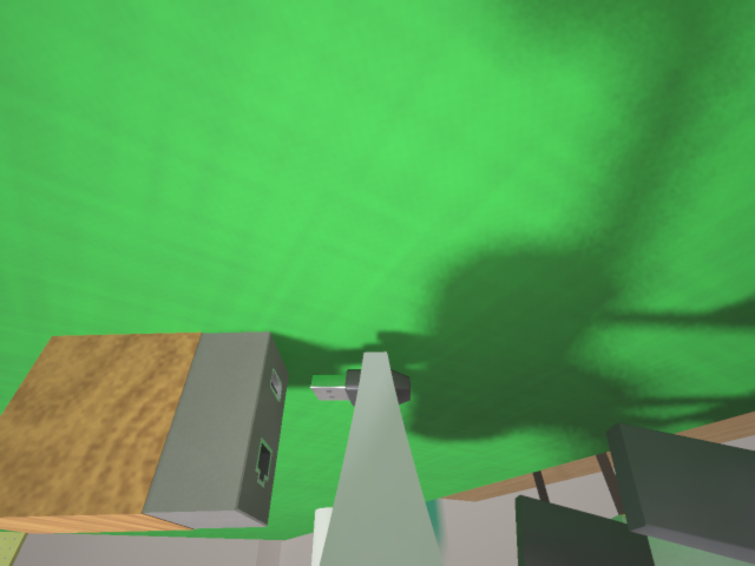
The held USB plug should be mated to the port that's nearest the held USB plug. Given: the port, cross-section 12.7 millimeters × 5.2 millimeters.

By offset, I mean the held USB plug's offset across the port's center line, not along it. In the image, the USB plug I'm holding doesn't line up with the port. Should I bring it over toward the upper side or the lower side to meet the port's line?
upper
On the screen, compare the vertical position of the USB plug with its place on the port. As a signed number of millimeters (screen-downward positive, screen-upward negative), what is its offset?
+1.0 mm
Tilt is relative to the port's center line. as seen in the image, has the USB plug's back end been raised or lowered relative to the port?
it's been lowered.
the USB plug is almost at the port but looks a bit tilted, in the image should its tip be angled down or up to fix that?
its tip should be angled down.
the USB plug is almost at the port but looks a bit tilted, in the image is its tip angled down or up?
its tip is angled up.
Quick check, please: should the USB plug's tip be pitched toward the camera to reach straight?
Yes
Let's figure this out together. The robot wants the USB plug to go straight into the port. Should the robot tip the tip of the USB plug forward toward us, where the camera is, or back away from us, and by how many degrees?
Forward toward us, 7 degrees.
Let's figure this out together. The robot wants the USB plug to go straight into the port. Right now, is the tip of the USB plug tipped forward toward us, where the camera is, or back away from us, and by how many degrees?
Back away from us, 7 degrees.
